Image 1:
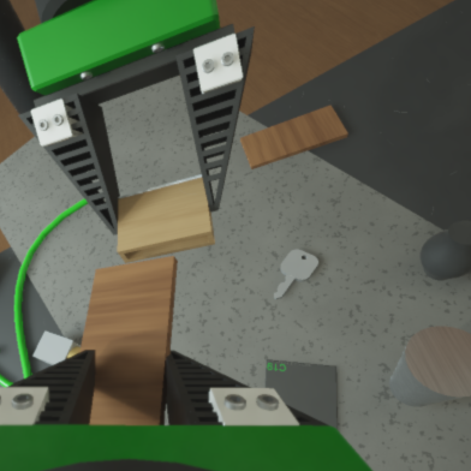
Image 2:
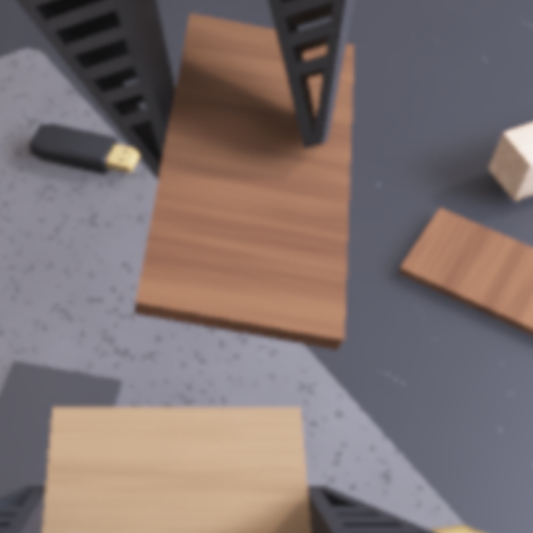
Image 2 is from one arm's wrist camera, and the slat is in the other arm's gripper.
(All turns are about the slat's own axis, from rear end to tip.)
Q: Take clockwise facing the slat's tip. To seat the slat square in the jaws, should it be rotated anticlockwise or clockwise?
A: anticlockwise
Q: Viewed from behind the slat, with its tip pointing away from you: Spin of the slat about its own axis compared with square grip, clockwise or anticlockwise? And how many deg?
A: anticlockwise, 29 degrees
